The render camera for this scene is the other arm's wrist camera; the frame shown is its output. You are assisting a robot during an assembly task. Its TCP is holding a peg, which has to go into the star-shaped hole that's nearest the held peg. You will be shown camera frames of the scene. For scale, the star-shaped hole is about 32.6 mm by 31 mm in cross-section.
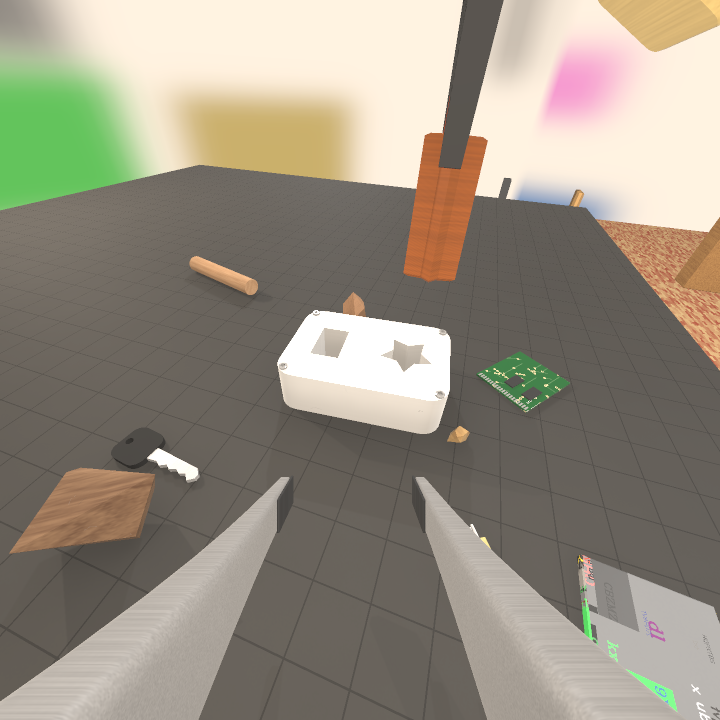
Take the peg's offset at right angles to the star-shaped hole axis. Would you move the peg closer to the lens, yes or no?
Yes
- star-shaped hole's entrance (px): (406, 354)
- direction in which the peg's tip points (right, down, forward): [-0.09, 0.87, 0.49]
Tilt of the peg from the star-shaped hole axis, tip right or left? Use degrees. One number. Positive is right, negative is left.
-1
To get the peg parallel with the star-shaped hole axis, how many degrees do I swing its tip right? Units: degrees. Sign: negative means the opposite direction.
1
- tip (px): (428, 276)
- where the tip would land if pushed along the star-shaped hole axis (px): (413, 353)
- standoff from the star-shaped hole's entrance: 5.29 cm
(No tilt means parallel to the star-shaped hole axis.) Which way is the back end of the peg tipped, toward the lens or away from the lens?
Away from the lens
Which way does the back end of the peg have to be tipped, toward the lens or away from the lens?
Toward the lens
